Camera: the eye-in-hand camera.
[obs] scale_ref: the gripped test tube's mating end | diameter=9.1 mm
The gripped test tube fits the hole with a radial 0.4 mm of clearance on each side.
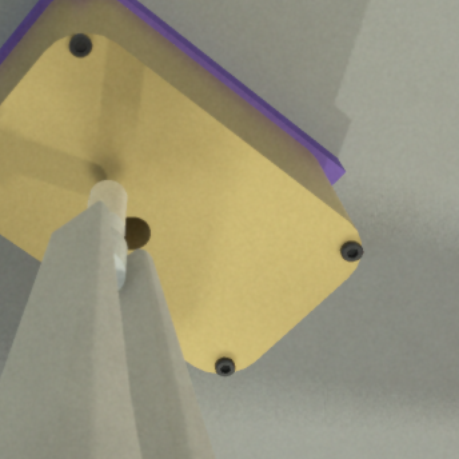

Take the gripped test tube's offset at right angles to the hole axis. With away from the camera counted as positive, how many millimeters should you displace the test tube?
15 mm
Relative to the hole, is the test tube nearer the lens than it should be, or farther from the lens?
Nearer
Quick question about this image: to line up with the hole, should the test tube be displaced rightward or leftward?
It should be displaced rightward.
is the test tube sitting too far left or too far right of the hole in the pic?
too far left
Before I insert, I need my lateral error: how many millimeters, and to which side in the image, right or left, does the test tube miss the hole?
5 mm, left
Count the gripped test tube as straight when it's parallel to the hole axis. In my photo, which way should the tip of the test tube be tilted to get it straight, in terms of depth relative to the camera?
Toward the camera
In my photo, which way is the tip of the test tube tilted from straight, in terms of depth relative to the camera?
Away from the camera
